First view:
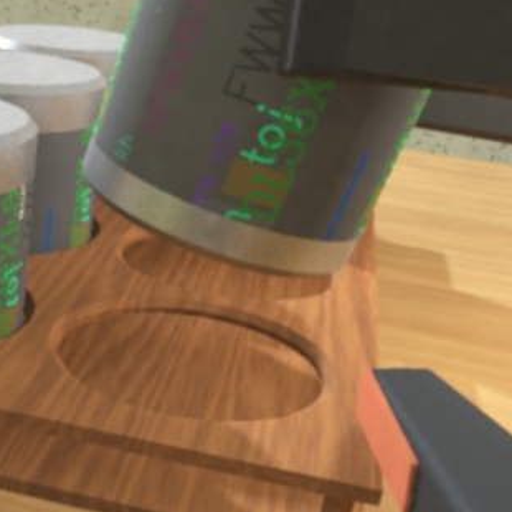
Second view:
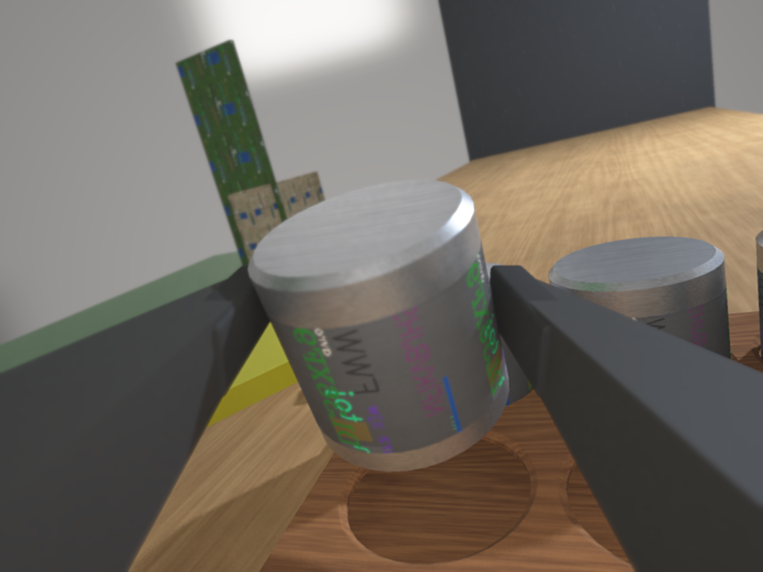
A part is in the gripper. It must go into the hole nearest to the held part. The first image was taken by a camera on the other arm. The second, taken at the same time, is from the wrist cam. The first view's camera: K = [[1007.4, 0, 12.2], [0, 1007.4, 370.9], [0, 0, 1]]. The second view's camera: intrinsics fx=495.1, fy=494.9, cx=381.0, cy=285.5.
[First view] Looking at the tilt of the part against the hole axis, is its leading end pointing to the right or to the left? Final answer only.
Left
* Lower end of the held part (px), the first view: [210, 218]
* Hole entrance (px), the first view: [190, 351]
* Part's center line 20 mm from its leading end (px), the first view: [251, 116]
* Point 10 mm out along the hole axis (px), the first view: [197, 305]
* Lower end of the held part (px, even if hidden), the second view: [413, 397]
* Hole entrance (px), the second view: [434, 483]
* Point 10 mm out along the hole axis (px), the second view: [427, 453]
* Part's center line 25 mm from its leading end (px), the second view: [389, 323]
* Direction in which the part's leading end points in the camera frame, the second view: [0.27, 0.85, 0.46]
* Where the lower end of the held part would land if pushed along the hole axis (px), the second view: [434, 482]
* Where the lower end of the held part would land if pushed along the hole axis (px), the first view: [188, 351]
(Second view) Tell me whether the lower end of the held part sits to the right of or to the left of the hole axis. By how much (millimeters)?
0 mm
